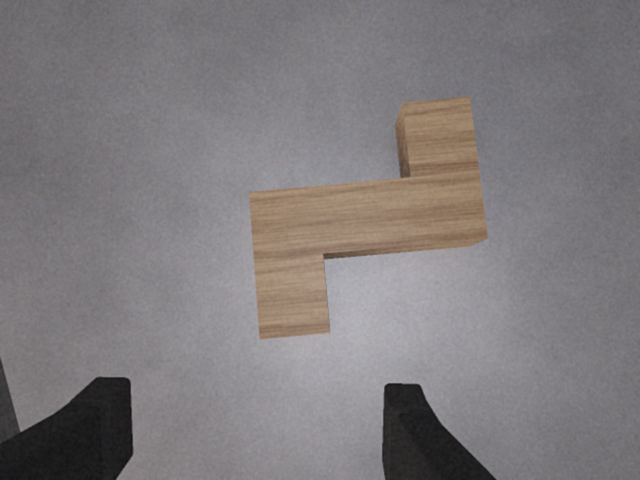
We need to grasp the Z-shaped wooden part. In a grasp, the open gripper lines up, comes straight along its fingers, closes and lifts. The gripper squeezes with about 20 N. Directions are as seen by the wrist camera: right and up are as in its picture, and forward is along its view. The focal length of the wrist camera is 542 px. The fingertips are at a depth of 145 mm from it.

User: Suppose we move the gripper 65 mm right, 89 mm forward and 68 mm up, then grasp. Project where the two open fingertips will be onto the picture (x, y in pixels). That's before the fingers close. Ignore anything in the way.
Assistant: (353, 191) and (509, 194)

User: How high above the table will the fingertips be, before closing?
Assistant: 14 mm

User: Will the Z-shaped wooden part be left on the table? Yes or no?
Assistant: Yes

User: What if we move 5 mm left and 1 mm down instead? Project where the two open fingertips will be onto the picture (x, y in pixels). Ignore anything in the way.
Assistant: (115, 420) and (364, 426)

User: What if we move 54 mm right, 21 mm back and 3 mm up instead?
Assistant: (335, 432) and (631, 439)

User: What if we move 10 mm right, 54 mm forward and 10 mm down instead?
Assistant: (211, 395) and (394, 400)

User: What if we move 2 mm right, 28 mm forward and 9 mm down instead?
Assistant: (168, 417) and (378, 421)

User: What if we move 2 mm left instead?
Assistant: (125, 417) and (374, 423)
